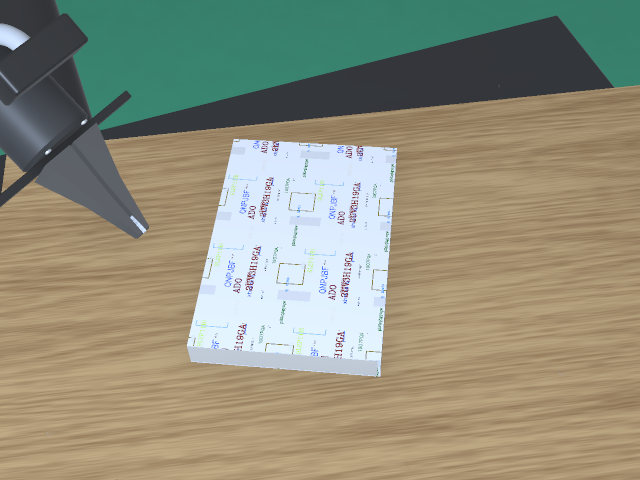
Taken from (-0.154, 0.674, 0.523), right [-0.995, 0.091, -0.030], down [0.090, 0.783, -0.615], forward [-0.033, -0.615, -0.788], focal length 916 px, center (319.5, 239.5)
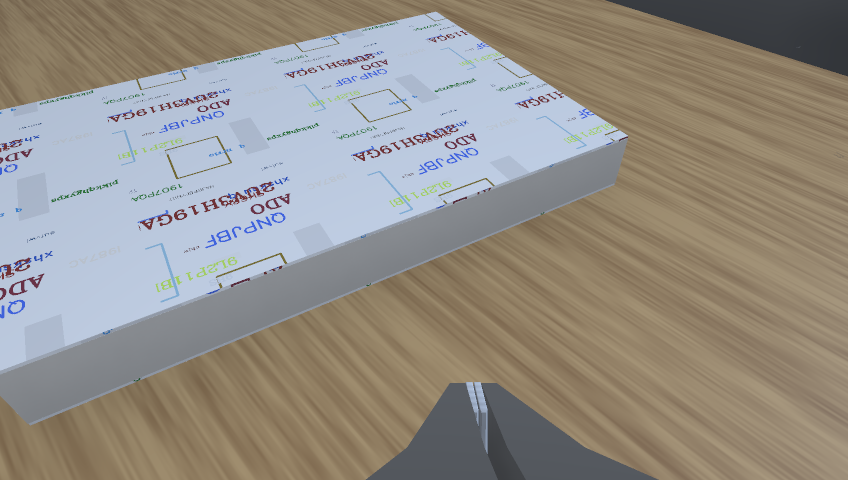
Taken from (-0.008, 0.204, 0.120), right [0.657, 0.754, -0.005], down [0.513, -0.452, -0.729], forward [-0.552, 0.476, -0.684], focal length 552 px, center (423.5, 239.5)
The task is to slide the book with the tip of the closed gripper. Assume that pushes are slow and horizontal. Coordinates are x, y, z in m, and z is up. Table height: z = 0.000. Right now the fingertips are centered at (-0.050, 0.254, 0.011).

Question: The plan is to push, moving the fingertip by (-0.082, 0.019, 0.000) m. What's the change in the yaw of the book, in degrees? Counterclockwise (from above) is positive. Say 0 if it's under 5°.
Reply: 0

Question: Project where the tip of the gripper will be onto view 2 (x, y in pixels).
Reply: (334, 194)

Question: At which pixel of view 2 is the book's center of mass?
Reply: (301, 149)
